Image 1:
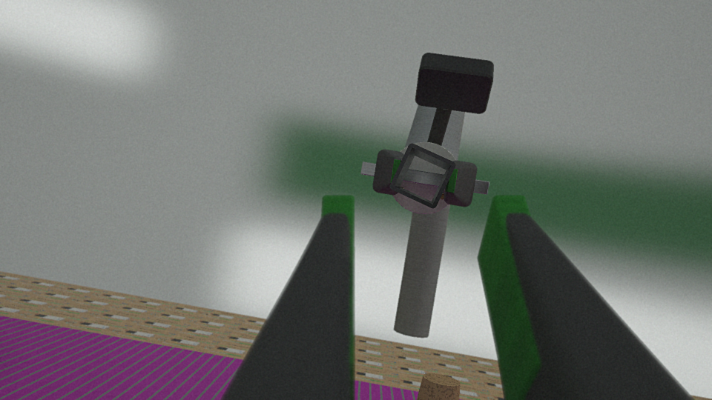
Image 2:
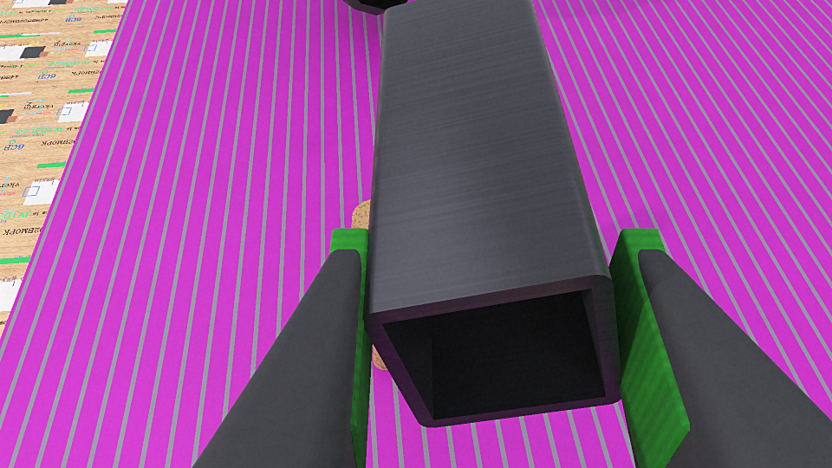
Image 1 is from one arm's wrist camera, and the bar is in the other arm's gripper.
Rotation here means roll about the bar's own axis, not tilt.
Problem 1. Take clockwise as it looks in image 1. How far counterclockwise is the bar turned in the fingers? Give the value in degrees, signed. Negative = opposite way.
-16

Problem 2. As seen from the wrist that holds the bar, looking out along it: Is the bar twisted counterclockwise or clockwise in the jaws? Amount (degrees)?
16 degrees counterclockwise
